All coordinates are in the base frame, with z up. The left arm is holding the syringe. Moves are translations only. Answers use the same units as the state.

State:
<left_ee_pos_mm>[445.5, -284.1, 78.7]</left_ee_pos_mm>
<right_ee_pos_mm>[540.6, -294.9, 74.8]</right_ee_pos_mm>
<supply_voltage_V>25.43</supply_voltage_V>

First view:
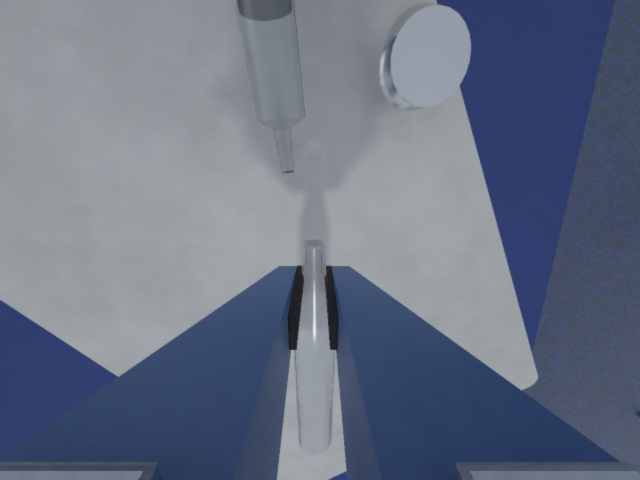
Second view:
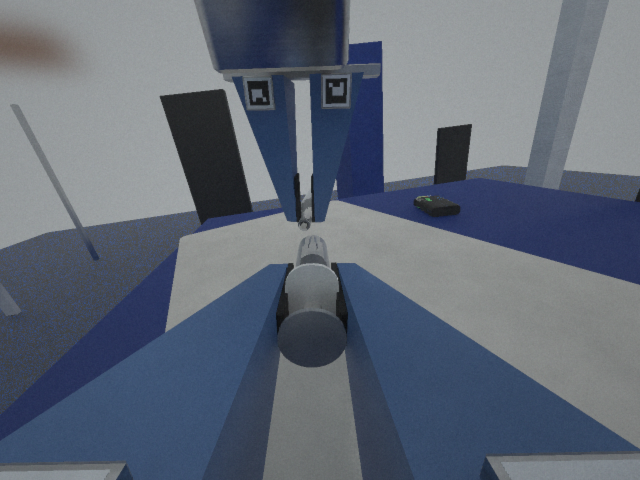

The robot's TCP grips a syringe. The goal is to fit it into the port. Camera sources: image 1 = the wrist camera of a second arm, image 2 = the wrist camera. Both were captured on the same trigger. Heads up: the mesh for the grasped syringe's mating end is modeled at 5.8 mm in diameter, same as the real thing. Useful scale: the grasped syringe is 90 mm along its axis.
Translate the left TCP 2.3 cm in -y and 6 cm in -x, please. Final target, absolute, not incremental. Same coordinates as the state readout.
[385.5, -307.1, 78.7]
